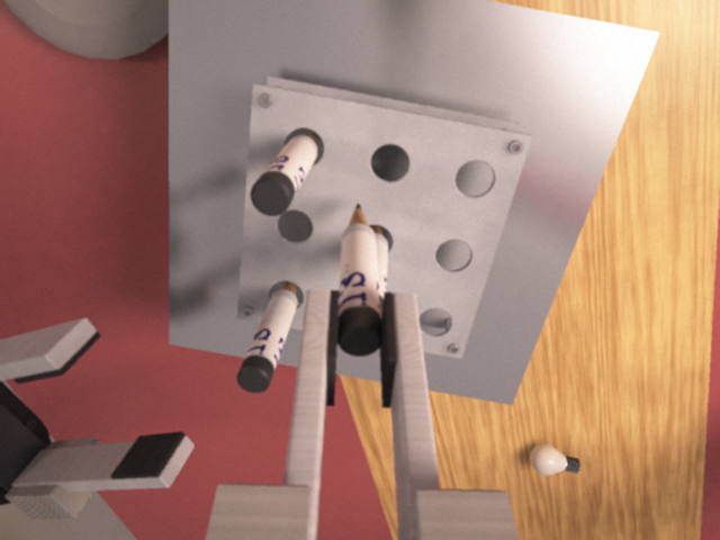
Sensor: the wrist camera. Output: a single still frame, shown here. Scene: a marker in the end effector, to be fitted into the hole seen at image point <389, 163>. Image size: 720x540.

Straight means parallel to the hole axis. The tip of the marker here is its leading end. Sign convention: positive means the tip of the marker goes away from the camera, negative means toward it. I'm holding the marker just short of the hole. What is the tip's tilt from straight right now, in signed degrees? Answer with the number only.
-5
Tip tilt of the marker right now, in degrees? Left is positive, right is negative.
+5°
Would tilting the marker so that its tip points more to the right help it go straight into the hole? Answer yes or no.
yes
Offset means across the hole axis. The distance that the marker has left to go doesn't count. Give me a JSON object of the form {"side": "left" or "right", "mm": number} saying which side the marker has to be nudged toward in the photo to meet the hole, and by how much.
{"side": "right", "mm": 10.5}
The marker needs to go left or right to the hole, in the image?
Right
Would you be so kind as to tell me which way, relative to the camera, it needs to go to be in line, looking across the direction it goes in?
Toward the camera
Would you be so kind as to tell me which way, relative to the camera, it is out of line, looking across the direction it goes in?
Away from the camera
